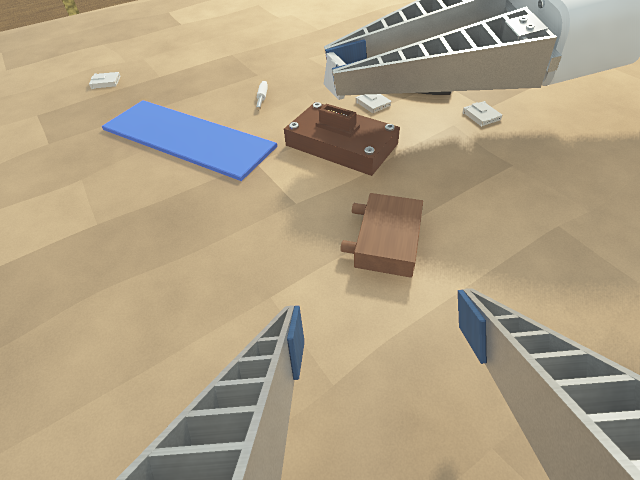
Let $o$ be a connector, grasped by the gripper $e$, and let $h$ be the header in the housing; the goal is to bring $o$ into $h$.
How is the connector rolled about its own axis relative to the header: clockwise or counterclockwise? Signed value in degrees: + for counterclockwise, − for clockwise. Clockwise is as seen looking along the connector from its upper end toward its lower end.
-26
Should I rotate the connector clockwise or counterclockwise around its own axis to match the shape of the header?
counterclockwise
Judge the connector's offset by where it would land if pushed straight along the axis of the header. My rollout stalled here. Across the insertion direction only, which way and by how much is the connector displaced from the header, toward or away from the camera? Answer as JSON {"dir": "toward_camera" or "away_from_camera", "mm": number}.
{"dir": "away_from_camera", "mm": 2}
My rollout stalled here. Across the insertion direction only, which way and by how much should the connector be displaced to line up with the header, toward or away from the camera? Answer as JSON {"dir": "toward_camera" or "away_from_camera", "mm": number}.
{"dir": "toward_camera", "mm": 2}
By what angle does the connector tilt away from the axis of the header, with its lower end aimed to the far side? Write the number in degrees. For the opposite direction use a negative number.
5
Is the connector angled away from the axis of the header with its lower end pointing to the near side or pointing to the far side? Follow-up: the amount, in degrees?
5° to the far side
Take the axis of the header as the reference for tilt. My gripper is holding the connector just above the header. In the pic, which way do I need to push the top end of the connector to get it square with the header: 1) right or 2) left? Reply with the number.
2
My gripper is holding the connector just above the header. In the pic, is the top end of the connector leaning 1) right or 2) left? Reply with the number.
1
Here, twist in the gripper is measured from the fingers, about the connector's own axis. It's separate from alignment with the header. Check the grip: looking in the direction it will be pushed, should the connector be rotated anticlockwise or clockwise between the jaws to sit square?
It should be rotated clockwise between the jaws.
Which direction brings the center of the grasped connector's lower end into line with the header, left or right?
right
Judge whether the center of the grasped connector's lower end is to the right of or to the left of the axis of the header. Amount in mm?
2 mm left
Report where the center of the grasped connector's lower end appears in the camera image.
[333, 91]
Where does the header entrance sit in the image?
[337, 110]
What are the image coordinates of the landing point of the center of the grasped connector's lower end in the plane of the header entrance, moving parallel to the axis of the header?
[334, 109]
